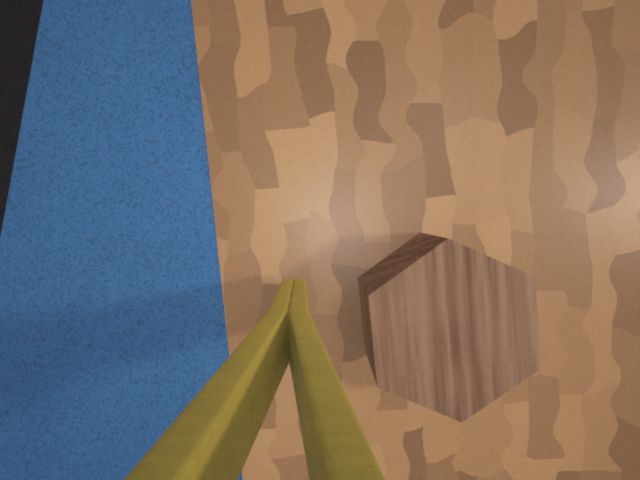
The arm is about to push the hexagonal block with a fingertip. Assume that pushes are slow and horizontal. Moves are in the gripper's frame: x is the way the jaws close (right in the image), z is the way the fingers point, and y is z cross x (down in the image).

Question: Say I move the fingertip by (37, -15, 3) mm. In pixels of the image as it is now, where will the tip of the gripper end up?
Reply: (379, 269)

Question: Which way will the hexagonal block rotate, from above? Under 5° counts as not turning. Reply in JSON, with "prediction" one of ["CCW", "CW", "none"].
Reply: {"prediction": "CW"}
